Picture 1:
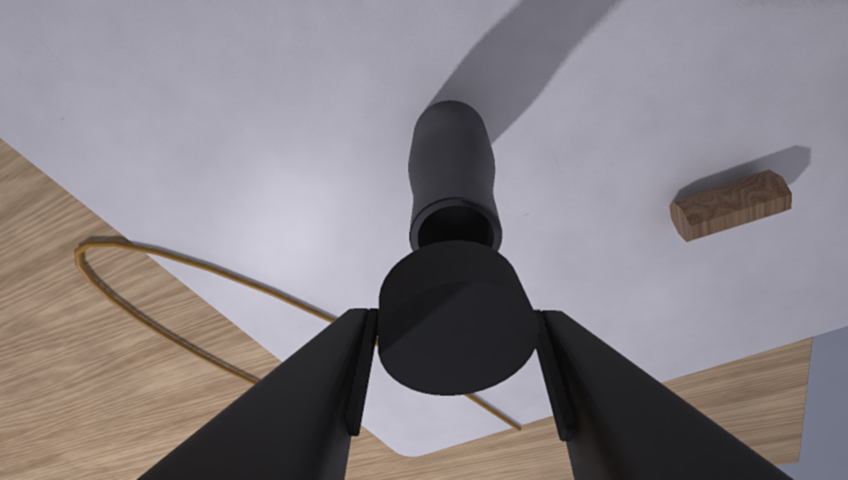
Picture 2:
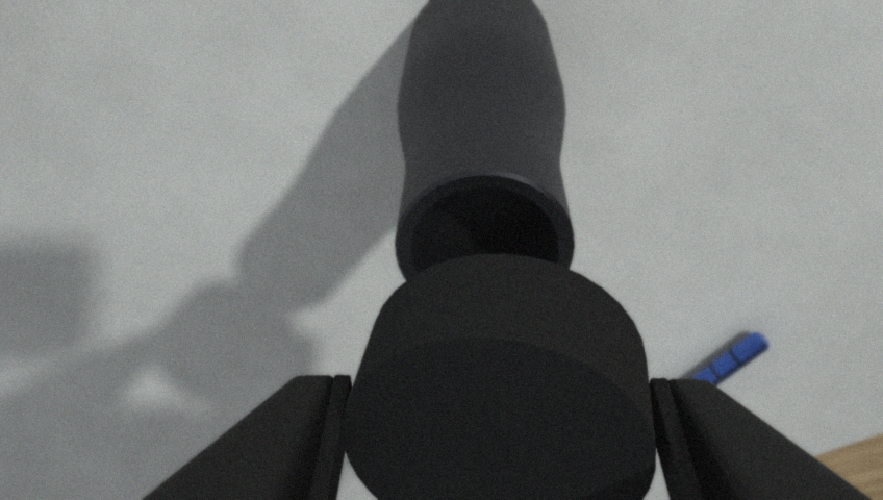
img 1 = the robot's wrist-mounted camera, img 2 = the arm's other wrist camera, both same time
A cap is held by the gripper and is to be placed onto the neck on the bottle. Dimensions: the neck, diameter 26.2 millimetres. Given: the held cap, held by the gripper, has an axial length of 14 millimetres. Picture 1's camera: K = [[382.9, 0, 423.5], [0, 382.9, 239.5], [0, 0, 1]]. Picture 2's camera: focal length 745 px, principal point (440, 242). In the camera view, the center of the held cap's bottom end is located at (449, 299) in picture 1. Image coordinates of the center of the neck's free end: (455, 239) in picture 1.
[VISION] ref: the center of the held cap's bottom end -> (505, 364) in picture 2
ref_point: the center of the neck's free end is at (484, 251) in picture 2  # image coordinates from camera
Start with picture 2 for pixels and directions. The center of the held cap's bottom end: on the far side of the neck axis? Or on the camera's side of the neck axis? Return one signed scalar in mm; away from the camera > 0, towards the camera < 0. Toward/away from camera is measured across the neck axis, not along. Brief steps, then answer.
Picture 2: leading end at (505, 364), neck at (484, 251)
Picture 1: leading end at (449, 299), neck at (455, 239)
Let g be the gap along the axis, d the offset away from picture 2's camera, and s the offset to the right in picture 2
s ≈ 2.1 mm
In picture 2 it looks 13.3 mm out along the axis: 0.56 g + 0.83 d - 0.01 s = 13.3
In picture 1 it looks 13.6 mm out along the axis: 0.55 g - 0.83 d - 0.02 s = 13.6
Solving: g = 24.3 mm, d = -0.3 mm
=> -0.3
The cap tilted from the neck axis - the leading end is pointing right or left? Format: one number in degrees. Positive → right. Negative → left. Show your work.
Leading end at (505, 364)
10 mm back along its center line: (497, 429)
If it were straight, that would be at (508, 429)
The difference has a component of 11.2 px left
At about 9.4 px/mm, that's 11.2 / 9.4 = 1.2 mm
Its tail end leans asin(1.2 / 10) = 7° that way, so its leading end points right
=> 7
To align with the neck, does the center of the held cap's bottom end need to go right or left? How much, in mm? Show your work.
Leading end at (505, 364), neck at (484, 251)
Gap along the axis ≈ 24.1 mm
Pushed straight on, it lands at (498, 249)
Its miss has a component of 14.8 px right
Scale that way ≈ 6.92 px/mm
Offset = 14.8 / 6.92 = 2.1 mm
=> Left, 2.1 mm
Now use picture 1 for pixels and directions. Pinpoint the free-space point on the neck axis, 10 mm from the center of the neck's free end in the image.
(456, 260)
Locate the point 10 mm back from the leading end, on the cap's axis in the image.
(456, 331)
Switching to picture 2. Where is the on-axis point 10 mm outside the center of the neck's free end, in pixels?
(485, 293)
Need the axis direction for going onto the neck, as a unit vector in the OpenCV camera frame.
[0.04, -0.55, 0.83]
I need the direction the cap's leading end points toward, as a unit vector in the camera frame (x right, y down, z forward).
[0.15, -0.56, 0.81]
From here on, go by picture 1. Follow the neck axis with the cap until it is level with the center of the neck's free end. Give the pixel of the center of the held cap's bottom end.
(447, 240)
